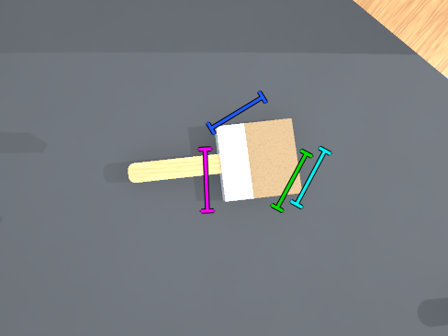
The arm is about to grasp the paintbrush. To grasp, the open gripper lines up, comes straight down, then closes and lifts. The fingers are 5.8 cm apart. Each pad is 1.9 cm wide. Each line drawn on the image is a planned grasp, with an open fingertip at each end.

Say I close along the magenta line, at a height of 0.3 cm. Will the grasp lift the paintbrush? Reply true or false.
true
